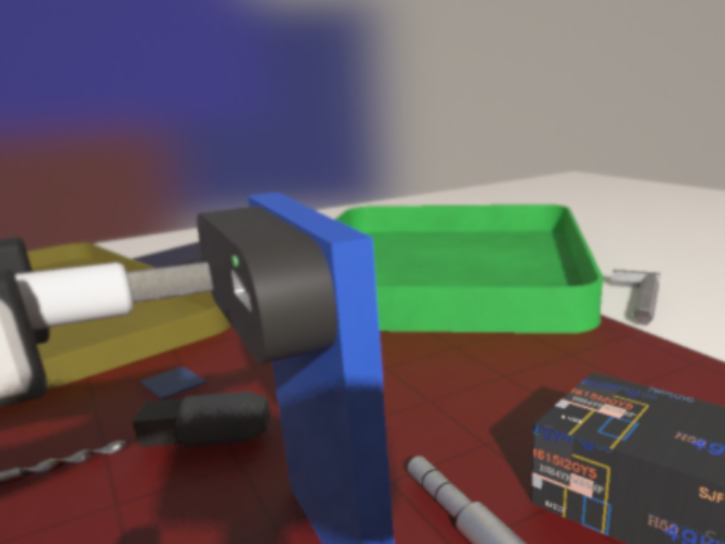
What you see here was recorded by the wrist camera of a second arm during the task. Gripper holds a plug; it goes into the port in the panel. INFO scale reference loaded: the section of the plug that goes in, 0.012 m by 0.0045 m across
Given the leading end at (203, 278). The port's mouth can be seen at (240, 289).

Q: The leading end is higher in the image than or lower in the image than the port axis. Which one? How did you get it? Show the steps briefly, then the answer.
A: Leading end at (203, 278), port at (240, 289)
Gap along the axis ≈ 7.3 mm
Pushed straight in, it lands at (247, 271)
Its miss has a component of 16.9 px up in the image
Scale that way ≈ 5.66 px/mm
Offset = 16.9 / 5.66 = 3.0 mm
Answer: higher
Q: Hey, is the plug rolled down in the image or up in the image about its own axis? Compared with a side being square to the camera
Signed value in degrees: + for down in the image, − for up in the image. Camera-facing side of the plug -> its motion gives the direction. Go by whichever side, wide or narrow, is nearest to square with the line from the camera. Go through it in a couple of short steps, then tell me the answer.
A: Across its leading end, its midline runs from (200, 265) to (206, 292)
Square to the camera, that would run from (201, 265) to (206, 292)
So it's rolled about 2° up in the image
Answer: -2
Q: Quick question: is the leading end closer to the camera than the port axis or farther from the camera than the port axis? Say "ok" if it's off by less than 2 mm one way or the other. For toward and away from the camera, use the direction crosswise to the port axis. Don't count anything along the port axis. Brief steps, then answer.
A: Leading end at (203, 278), port at (240, 289)
Gap along the axis ≈ 7.3 mm
Pushed straight in, it lands at (247, 271)
Its miss has a component of 10.5 px closer to the camera
Scale that way ≈ 1.06 px/mm
Offset = 10.5 / 1.06 = 9.9 mm
Answer: closer
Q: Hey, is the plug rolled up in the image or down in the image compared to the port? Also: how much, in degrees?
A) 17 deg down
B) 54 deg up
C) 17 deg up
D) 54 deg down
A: C
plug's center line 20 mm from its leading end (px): (65, 297)
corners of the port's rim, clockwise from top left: (231, 268), (247, 284), (251, 312), (235, 293)
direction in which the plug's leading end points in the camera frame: [0.83, -0.19, 0.52]
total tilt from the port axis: 5 deg
